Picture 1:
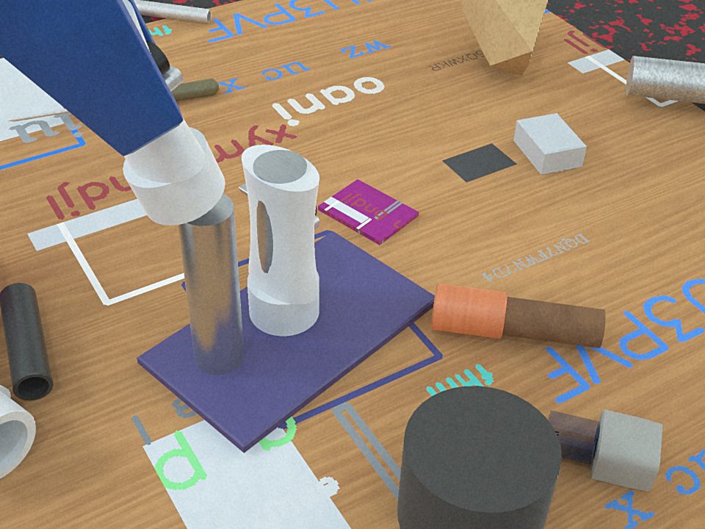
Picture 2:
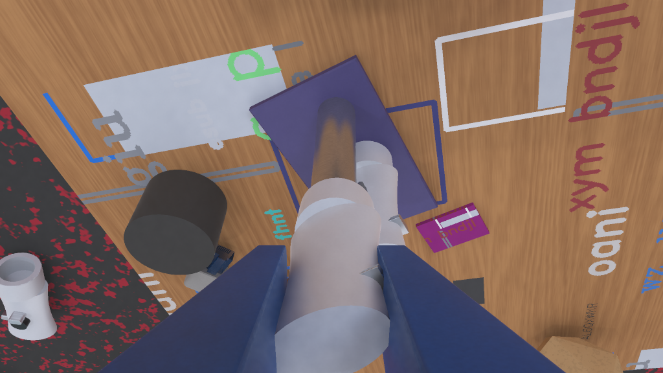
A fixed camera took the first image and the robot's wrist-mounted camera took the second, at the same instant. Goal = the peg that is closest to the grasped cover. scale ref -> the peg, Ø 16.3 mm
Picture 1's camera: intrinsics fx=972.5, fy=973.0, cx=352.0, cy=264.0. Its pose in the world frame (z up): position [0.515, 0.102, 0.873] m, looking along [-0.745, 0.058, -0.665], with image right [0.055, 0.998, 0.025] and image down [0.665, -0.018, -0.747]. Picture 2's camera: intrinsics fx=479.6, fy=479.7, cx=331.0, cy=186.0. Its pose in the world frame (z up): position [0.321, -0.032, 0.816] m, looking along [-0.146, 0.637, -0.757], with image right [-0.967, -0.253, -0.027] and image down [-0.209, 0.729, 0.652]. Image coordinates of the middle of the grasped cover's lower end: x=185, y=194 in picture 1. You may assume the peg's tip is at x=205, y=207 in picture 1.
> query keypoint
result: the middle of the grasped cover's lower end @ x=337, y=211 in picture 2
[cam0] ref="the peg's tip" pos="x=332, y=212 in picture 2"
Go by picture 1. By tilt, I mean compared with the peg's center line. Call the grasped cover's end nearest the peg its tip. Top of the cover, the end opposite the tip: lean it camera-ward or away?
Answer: Away
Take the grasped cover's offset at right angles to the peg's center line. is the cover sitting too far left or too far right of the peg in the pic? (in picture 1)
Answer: too far left
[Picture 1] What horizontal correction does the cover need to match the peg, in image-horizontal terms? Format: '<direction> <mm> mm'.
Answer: right 5.2 mm
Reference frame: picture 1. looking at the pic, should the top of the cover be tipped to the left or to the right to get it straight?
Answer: right
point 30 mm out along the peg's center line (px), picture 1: x=196, y=118
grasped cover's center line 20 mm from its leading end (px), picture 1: x=157, y=142
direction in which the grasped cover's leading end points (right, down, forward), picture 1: [0.25, 0.65, 0.72]
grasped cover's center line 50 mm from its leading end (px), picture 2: x=329, y=311
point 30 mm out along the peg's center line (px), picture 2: x=330, y=285
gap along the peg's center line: 4.7 mm
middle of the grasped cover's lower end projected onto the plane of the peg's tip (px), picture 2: x=337, y=201
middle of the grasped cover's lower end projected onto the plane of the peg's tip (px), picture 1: x=186, y=207
